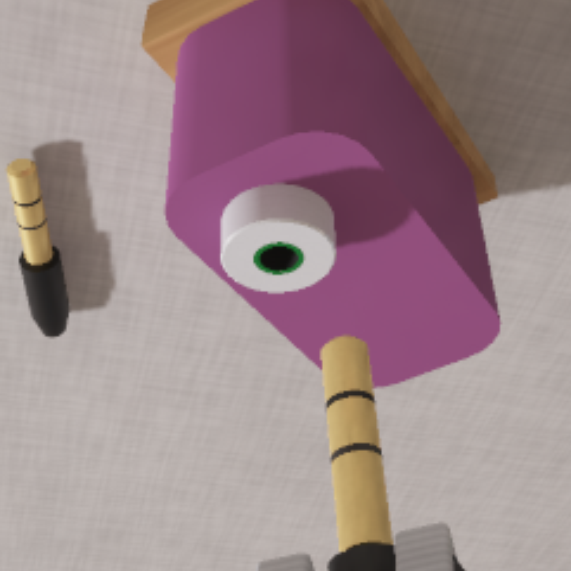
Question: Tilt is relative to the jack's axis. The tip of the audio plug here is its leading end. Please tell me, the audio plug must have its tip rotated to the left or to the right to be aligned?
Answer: To the right.
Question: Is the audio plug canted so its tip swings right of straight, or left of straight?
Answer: Left
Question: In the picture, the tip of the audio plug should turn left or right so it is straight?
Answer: right
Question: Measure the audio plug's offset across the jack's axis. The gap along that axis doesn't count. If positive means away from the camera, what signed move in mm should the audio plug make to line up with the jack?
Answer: +22.5 mm
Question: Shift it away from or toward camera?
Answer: Away
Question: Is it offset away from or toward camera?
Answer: Toward
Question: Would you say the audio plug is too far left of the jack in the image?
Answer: No
